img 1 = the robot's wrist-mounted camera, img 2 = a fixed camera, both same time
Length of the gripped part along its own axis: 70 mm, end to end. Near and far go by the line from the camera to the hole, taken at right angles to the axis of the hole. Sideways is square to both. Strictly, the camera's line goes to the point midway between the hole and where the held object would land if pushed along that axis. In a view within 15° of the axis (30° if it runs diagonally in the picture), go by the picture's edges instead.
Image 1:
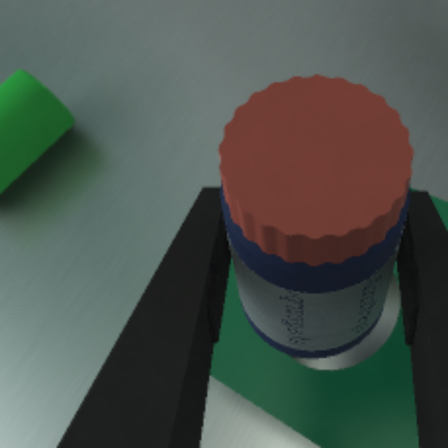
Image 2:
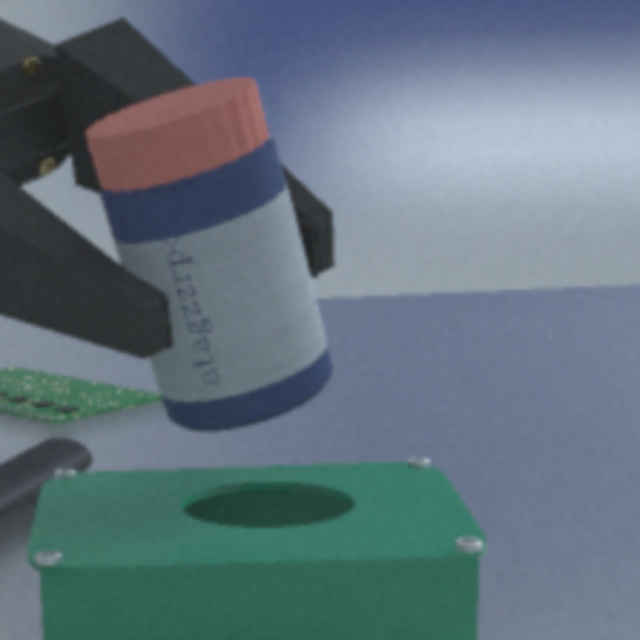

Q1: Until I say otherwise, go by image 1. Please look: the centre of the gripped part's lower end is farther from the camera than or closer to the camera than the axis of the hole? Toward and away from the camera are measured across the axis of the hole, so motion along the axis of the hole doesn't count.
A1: closer

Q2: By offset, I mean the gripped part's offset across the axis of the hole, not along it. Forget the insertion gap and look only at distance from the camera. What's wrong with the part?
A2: Too close to the camera.

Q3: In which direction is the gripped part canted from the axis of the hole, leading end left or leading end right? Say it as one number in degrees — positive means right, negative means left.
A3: -12

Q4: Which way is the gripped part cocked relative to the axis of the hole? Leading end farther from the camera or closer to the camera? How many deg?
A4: 10° farther

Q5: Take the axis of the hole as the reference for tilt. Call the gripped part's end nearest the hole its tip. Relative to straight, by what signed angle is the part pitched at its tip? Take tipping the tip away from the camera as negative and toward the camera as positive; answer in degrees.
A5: -10°

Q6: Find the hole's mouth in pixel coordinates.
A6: [334, 302]

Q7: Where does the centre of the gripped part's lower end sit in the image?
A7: [313, 287]

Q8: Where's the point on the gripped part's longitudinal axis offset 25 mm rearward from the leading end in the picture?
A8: [314, 248]

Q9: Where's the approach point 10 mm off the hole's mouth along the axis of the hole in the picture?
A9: [326, 289]

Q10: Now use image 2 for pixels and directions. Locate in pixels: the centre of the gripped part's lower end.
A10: [251, 398]

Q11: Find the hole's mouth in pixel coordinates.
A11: [267, 503]

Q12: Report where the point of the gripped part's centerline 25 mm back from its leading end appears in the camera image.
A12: [223, 299]

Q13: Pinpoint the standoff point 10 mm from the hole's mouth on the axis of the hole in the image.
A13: [267, 463]

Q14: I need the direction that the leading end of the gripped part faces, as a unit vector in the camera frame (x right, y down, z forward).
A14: [0.29, 0.85, 0.43]

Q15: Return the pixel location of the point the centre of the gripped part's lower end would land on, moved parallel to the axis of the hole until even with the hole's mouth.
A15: [252, 498]

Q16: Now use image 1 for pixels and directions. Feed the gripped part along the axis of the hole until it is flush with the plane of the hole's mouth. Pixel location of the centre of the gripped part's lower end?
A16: [334, 320]

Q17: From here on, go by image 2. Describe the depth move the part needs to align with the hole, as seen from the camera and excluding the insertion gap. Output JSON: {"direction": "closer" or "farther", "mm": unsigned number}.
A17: {"direction": "closer", "mm": 4.8}
